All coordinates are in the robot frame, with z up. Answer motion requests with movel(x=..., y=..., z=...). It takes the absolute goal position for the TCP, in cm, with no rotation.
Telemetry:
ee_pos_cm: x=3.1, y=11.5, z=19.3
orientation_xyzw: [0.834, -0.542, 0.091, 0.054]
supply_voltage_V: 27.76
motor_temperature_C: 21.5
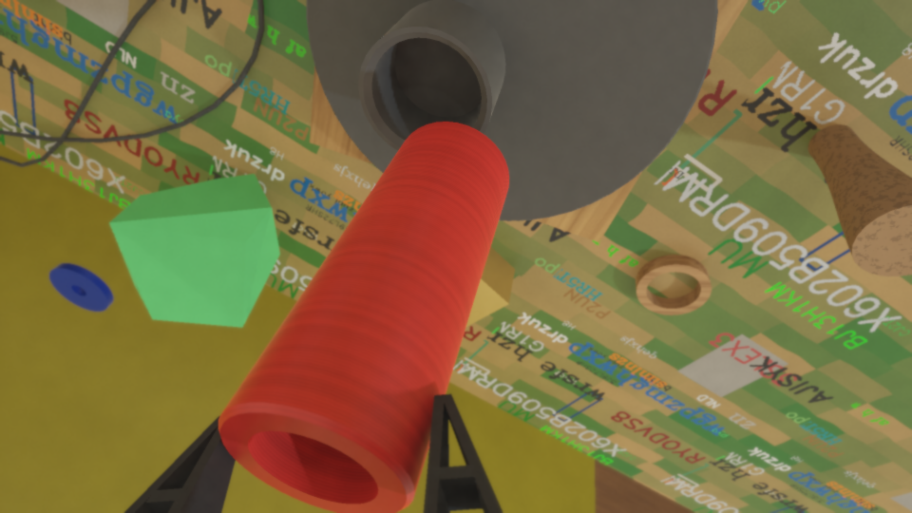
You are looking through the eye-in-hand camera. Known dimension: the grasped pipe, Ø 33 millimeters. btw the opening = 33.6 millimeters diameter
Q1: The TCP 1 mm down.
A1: movel(x=3.1, y=11.5, z=19.2)

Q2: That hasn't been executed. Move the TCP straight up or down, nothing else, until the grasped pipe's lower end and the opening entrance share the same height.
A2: movel(x=3.1, y=11.5, z=17.7)

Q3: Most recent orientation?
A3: [0.834, -0.542, 0.091, 0.054]
